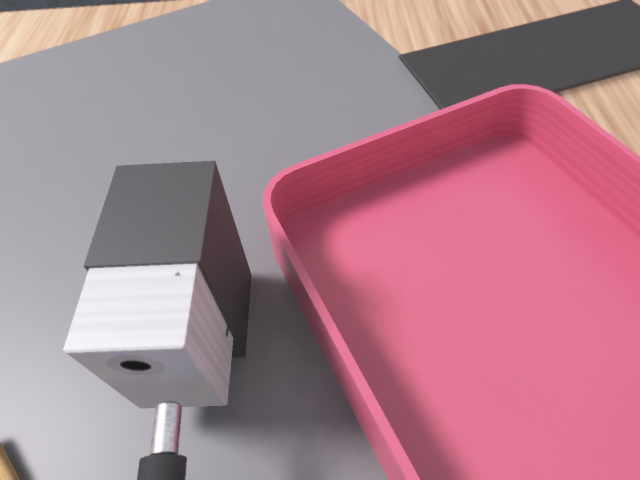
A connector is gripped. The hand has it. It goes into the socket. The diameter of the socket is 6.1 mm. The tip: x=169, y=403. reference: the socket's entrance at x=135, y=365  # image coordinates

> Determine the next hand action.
Swing the connector's back end 3° left and 3° farther from the camera, pivoting on its tip. Move the connector 0.008 m left and 0.008 m closer to the camera. Then push it straight in.
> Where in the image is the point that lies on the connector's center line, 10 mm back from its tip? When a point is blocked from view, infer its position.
x=164, y=453
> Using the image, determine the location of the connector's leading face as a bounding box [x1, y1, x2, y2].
[160, 400, 178, 406]
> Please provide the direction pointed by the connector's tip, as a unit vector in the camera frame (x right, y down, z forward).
[-0.09, -0.79, 0.61]
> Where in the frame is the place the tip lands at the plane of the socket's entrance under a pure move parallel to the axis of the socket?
x=172, y=381
